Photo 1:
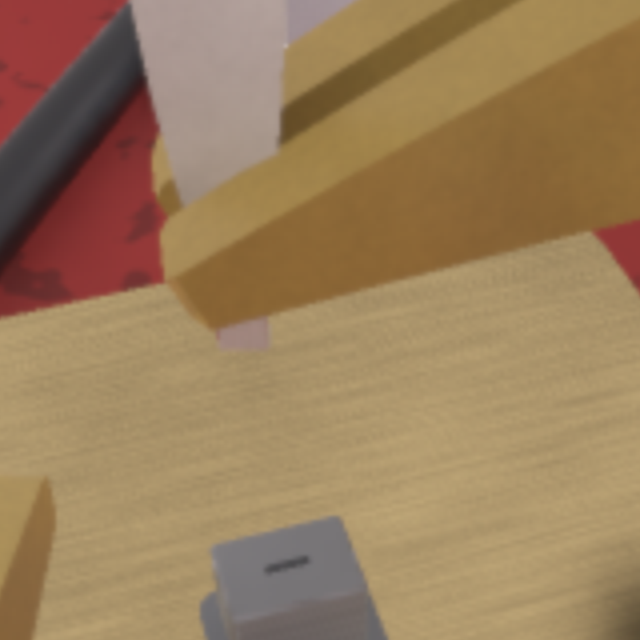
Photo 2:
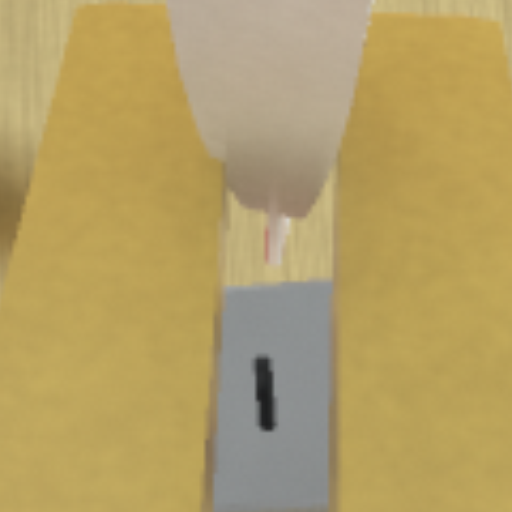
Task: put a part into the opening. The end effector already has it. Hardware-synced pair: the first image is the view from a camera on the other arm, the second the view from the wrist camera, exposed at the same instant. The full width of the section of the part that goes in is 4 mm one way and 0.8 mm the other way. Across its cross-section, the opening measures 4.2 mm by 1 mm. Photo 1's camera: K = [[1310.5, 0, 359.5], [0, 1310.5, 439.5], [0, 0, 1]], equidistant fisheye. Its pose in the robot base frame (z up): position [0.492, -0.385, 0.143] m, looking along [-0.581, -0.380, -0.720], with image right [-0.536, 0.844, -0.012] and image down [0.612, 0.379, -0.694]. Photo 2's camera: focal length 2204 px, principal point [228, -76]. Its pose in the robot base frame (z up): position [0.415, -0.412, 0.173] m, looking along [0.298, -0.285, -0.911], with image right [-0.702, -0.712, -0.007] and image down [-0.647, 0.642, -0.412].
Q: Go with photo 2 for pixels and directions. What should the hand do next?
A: Twist the part 16° anticlockwise, as seen from its rear end. Move the part 1 mm to the left and 2 mm toward the bottom of the picture. Then push it straight in.

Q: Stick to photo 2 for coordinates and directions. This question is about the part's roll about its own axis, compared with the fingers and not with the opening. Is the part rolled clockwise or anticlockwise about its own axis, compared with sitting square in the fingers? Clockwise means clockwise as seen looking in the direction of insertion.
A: Clockwise
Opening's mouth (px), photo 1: [287, 564]
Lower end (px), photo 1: [244, 346]
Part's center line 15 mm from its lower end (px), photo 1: [229, 186]
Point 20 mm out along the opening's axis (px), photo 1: [274, 408]
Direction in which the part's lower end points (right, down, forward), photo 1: [0.01, 0.69, 0.72]
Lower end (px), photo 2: [280, 224]
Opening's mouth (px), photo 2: [265, 393]
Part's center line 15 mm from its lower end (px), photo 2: [286, 115]
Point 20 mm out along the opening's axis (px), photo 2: [268, 301]
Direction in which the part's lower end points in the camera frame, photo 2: [0.01, 0.41, 0.91]
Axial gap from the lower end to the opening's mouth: 27 mm
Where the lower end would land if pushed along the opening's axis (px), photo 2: [273, 360]
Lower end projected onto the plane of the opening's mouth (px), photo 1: [266, 564]

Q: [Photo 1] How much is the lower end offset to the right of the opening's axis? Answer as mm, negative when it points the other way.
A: -2
